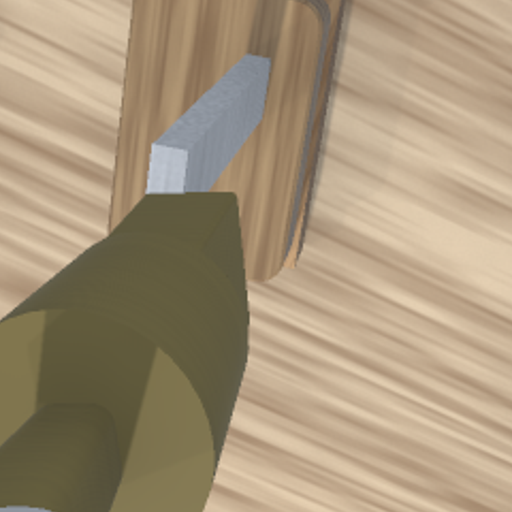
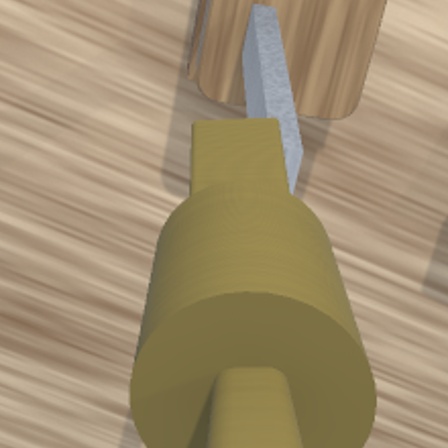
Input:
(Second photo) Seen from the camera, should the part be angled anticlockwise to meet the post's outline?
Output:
No
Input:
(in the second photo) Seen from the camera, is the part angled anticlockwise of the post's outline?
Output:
Yes
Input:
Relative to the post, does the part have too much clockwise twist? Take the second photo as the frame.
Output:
No.
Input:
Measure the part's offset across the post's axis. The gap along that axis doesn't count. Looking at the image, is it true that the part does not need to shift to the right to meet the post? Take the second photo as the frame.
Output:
No
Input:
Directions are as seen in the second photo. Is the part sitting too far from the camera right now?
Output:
No
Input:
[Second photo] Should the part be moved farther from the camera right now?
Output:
Yes
